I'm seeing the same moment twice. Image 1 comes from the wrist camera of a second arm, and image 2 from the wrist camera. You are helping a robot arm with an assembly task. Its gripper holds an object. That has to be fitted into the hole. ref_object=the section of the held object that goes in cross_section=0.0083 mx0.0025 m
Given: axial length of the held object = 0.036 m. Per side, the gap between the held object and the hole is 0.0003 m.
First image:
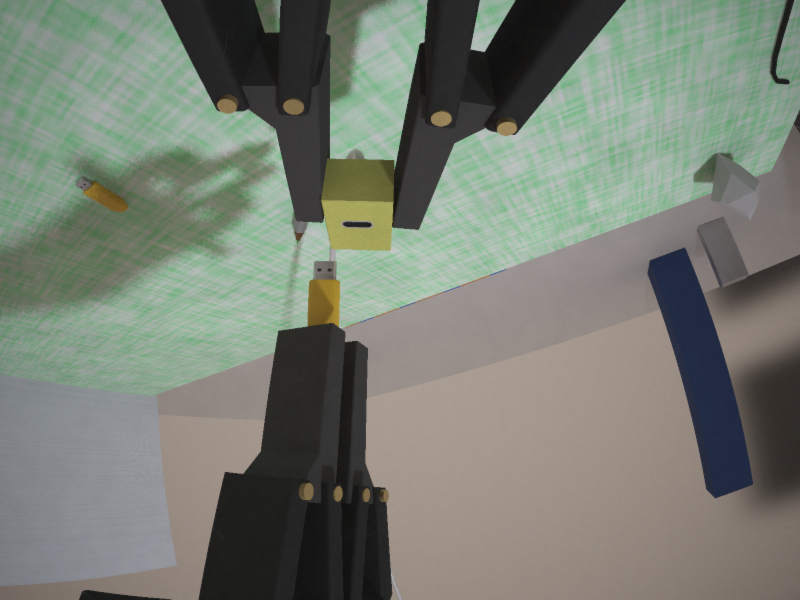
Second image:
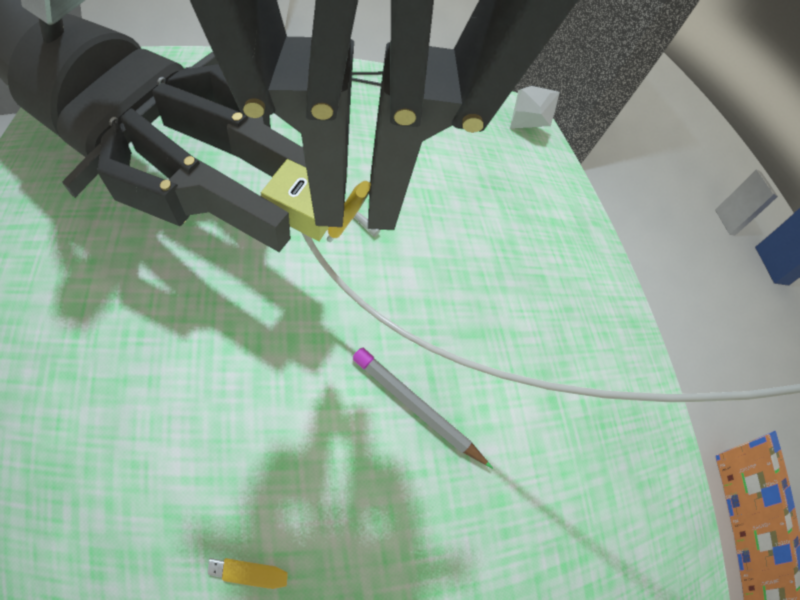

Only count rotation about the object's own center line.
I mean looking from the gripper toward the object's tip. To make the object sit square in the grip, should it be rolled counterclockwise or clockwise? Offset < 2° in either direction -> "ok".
Counterclockwise
